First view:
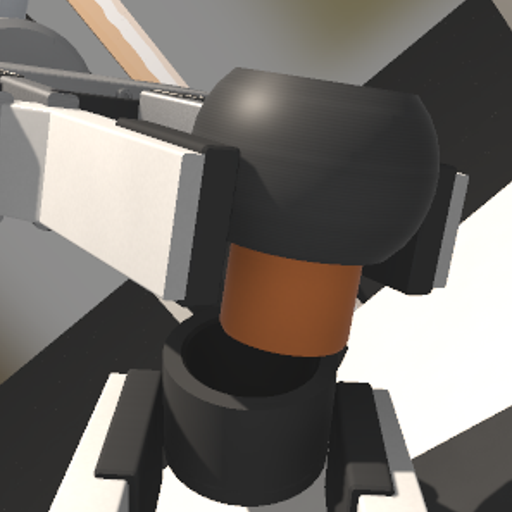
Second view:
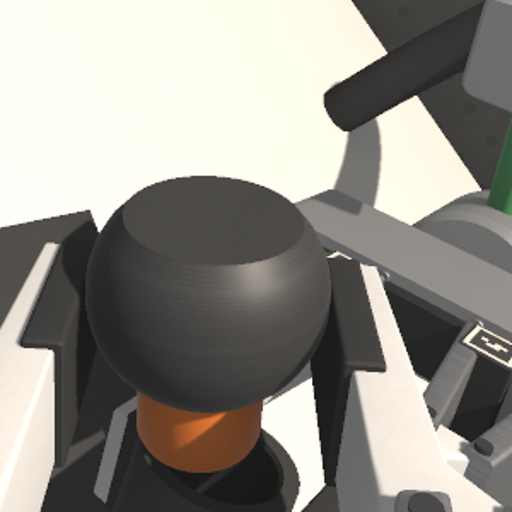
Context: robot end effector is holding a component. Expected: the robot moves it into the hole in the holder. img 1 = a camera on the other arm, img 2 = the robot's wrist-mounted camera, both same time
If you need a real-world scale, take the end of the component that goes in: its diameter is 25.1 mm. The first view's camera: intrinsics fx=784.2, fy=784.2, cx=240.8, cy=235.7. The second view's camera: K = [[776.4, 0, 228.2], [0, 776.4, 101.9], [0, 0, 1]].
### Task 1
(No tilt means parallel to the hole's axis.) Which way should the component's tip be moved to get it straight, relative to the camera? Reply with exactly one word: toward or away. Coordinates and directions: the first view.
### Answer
away

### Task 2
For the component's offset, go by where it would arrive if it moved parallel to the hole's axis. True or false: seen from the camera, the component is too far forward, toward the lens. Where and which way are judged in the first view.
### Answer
False

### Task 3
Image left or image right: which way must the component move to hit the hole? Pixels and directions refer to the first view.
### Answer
Image left

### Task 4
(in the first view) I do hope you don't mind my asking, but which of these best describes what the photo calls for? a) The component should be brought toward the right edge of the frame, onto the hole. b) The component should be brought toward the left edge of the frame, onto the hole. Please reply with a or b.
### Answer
b

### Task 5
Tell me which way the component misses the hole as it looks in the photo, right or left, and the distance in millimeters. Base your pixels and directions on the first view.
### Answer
Right, 6.0 millimeters

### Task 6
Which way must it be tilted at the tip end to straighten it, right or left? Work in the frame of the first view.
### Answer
right
